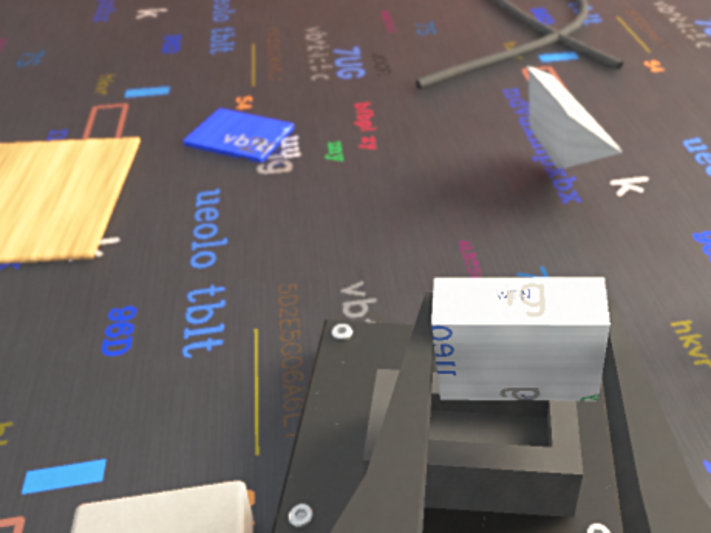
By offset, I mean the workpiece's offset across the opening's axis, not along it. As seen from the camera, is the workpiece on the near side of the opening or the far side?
far

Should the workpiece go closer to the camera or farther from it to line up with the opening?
Closer

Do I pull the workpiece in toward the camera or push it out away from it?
Pull it in toward the camera, 2.5 mm.

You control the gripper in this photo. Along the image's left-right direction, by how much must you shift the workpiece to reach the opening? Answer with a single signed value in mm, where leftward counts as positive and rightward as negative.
+8.0 mm

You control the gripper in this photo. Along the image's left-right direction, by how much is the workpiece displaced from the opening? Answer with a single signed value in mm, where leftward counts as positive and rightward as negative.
-8.0 mm

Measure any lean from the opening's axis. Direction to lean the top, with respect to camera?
Away from the camera.

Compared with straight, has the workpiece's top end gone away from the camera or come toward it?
Toward

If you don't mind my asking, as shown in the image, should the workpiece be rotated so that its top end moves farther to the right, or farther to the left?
Its top end should move 3° farther to the right.

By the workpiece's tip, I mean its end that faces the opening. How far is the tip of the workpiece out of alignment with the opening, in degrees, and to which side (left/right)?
3 degrees, right

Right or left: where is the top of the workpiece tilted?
left
